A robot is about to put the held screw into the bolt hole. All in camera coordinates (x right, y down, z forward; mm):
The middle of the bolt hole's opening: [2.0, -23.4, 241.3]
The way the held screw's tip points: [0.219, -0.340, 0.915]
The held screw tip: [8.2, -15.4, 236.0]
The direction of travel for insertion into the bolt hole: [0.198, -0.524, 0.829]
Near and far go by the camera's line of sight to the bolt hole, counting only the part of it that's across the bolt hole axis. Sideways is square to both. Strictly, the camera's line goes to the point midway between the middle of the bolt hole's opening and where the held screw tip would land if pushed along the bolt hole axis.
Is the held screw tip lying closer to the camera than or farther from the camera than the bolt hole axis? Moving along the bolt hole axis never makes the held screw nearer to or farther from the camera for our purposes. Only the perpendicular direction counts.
farther
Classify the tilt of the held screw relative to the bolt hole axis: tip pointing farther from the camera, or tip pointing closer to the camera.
farther
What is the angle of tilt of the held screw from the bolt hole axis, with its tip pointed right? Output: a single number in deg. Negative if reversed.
+5
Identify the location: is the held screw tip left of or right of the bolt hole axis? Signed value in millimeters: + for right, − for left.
+9
